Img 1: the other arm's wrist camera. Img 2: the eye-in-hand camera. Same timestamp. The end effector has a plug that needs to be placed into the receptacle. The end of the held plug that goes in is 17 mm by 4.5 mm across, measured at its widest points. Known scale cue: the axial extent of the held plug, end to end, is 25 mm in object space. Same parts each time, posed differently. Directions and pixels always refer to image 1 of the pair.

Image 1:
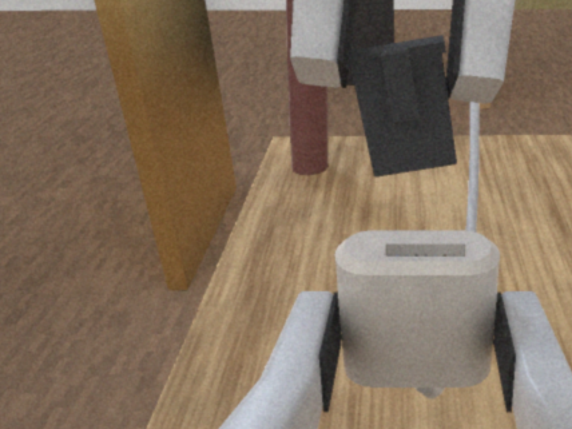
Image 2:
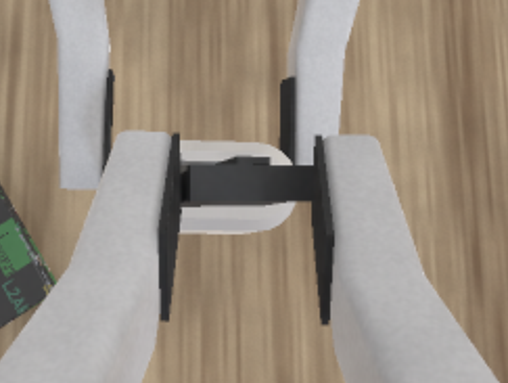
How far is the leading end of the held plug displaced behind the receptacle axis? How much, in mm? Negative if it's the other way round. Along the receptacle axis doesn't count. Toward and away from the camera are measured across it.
4.3

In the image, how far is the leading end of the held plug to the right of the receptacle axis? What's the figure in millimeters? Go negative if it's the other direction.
-2.2

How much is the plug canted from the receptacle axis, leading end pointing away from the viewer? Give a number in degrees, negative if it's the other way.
0.1

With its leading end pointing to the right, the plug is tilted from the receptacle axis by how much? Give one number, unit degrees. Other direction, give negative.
9.0
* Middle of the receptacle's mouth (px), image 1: (425, 249)
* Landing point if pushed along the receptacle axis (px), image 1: (415, 238)

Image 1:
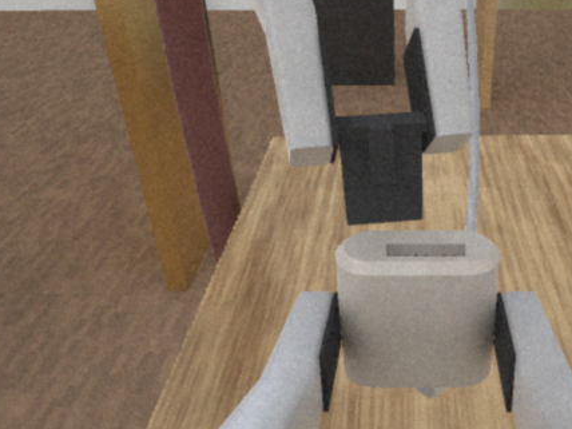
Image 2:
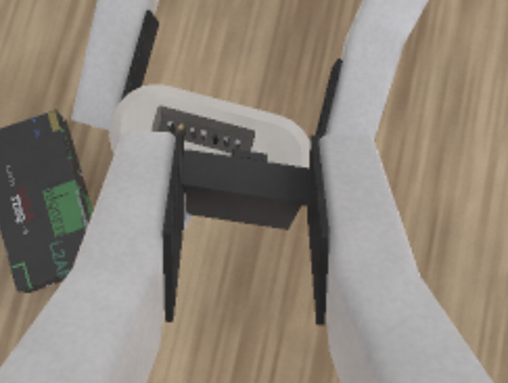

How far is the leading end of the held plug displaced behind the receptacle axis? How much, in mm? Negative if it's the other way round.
11.2

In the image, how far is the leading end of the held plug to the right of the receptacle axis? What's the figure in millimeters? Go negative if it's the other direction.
-8.9

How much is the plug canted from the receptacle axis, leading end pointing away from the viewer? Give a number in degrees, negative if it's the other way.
6.6

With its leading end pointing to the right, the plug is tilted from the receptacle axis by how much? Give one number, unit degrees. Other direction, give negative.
0.7
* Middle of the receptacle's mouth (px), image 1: (425, 249)
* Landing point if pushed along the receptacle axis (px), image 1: (384, 223)

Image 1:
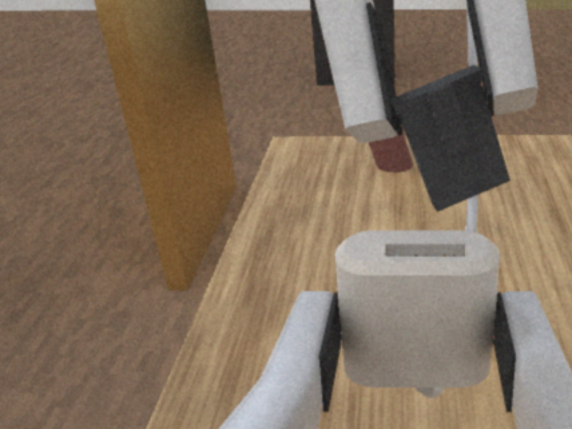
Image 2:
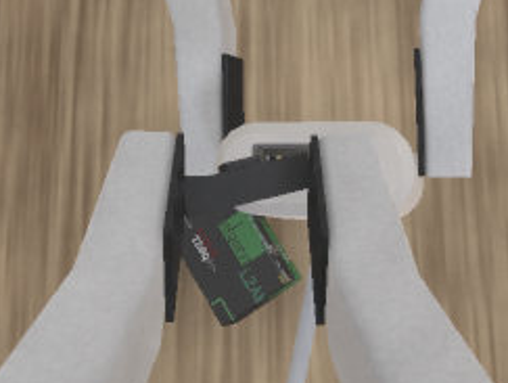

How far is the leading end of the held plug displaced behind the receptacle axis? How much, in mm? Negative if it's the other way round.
6.5

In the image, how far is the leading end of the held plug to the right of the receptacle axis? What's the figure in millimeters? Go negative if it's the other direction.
9.2

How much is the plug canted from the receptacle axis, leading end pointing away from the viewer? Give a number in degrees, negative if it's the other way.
-0.5

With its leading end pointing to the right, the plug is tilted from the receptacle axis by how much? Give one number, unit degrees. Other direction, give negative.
19.0
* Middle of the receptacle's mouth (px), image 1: (425, 249)
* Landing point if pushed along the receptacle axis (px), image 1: (469, 234)

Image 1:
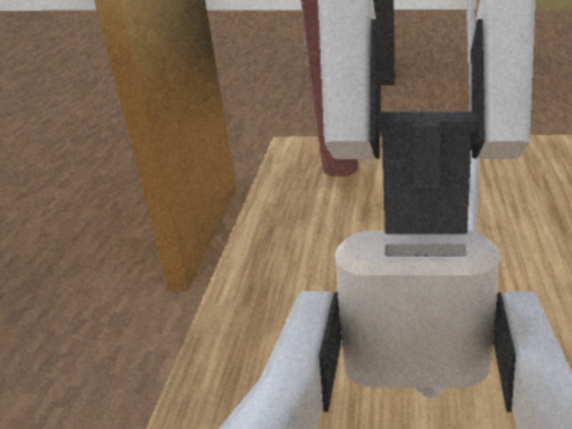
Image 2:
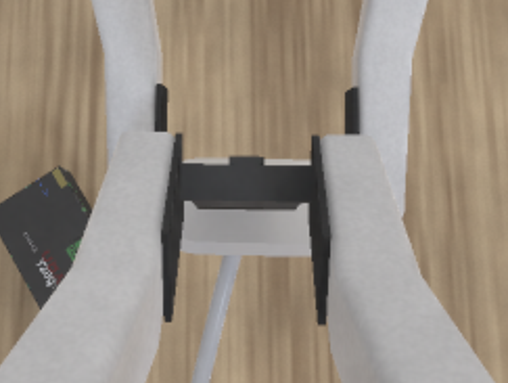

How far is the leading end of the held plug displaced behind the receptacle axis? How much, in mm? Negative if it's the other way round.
0.0

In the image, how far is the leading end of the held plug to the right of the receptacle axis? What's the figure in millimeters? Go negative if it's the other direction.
0.0

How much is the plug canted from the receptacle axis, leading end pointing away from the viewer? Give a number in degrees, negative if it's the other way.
0.0

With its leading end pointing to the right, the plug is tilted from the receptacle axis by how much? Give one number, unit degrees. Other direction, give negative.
0.0
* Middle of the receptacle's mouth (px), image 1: (425, 249)
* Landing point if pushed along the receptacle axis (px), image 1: (425, 249)
